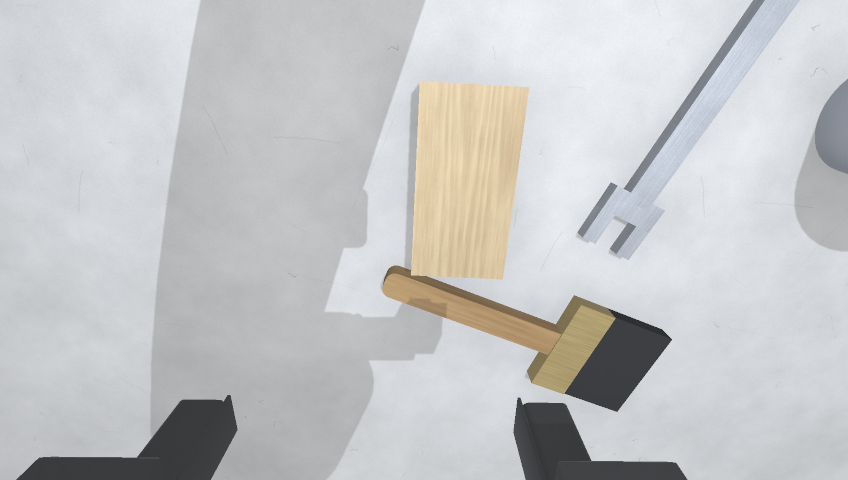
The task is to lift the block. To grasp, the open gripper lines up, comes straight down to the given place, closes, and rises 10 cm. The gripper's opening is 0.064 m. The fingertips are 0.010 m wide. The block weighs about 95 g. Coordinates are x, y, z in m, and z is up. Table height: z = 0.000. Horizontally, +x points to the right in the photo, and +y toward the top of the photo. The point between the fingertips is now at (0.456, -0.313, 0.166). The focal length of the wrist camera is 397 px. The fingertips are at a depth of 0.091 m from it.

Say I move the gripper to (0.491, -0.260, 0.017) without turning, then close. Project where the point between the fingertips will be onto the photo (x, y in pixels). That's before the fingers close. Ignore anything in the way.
(467, 119)

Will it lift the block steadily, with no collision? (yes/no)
yes
